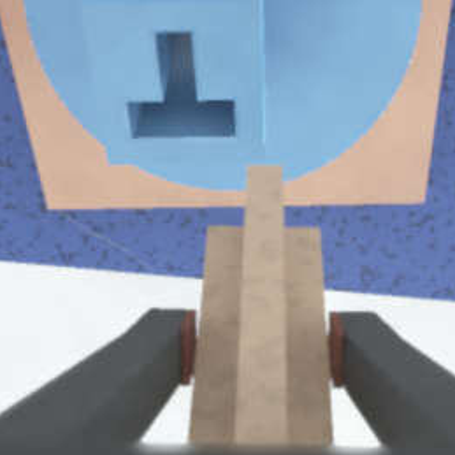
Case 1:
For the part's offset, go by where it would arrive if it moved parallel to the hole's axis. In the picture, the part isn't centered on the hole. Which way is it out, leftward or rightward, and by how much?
Rightward, 22 mm
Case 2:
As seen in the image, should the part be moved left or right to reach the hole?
Left
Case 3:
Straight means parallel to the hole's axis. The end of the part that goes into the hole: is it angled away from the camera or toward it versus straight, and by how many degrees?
Toward the camera, 5°
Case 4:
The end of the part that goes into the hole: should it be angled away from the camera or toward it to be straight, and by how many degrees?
Away from the camera, 5°
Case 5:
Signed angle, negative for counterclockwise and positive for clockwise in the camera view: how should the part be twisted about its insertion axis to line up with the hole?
-2°
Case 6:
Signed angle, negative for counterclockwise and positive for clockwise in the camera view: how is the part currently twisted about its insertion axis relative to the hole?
2°
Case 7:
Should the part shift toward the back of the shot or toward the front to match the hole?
Toward the front
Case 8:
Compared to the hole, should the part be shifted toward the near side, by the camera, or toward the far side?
Toward the near side, 13 mm.
